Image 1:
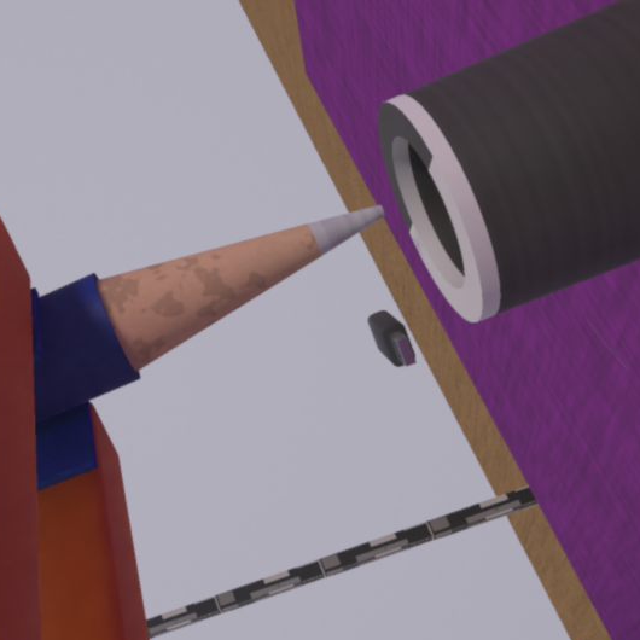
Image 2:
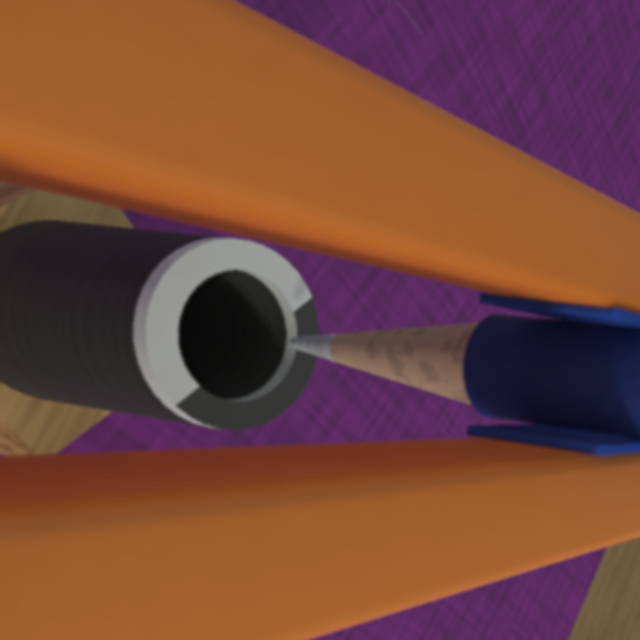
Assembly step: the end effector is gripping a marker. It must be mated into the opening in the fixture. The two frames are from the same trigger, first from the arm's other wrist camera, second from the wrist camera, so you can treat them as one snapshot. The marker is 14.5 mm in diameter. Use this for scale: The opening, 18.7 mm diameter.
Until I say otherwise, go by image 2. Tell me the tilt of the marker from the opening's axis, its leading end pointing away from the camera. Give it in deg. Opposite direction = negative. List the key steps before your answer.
Leading end at [293, 342]
50 mm back along its center line: [599, 378]
If it were straight, that would be at [601, 384]
The difference has a component of 3.1 px towards the camera
At about 3.63 px/mm, that's 3.1 / 3.63 = 0.9 mm
Its rear end leans asin(0.9 / 50) = 1° that way, so its leading end points away from the camera
Answer: 1
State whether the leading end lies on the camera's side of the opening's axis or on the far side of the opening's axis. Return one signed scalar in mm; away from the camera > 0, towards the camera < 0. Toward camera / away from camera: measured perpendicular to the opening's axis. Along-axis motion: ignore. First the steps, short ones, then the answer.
Image 2: leading end at [293, 342], opening at [241, 336]
Image 1: leading end at [382, 210], opening at [427, 213]
Let g be the gap along the axis, d the offset away from image 2's camera, and s the offset downward in image 2
s ≈ -0.1 mm
In image 2 it looks 6.2 mm out along the axis: 0.67 g + 0.74 d = 6.2
In image 1 it looks 4.4 mm out along the axis: 0.98 g + 0.18 d - 0.1 s = 4.4
Solving: g = 3.5 mm, d = 5.2 mm
Answer: 5.2
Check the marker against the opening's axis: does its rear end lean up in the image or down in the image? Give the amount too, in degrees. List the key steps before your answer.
Leading end at [293, 342]
50 mm back along its center line: [599, 378]
If it were straight, that would be at [601, 384]
The difference has a component of 5.6 px up in the image
At about 7.42 px/mm, that's 5.6 / 7.42 = 0.8 mm
Its rear end leans asin(0.8 / 50) = 1° that way, so its leading end points down in the image
Answer: Up, 1°
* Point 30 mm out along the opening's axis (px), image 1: [180, 313]
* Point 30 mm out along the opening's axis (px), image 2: [424, 360]
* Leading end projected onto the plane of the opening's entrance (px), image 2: [273, 340]
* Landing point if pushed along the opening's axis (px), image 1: [411, 198]
